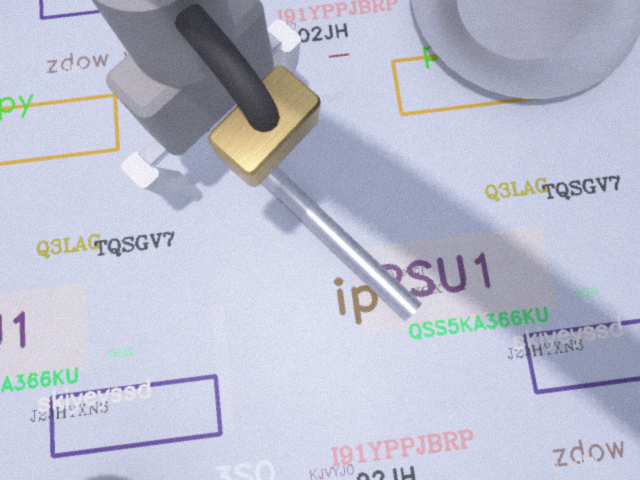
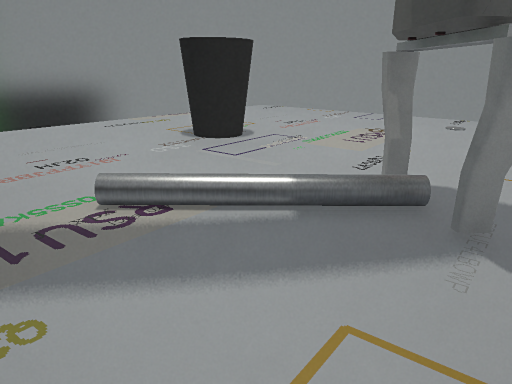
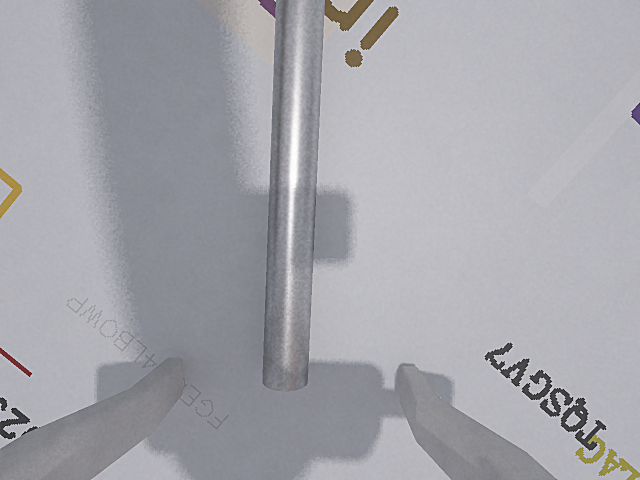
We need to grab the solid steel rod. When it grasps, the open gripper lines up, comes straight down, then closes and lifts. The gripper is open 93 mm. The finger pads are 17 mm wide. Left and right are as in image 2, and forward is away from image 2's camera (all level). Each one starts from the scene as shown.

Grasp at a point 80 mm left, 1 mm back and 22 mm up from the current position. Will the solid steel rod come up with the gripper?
No.

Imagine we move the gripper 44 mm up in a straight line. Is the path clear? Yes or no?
Yes

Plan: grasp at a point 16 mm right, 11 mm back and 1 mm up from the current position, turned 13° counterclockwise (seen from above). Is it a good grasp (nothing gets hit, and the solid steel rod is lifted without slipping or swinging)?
No

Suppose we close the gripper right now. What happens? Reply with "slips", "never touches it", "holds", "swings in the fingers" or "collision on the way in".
swings in the fingers

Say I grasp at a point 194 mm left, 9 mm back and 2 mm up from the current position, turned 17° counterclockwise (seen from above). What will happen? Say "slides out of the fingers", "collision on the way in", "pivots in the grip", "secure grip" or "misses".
pivots in the grip

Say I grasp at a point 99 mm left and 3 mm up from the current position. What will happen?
It's held firmly, and lifts cleanly.

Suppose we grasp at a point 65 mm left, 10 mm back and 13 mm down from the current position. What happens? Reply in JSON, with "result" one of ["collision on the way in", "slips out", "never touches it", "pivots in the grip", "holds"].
{"result": "collision on the way in"}
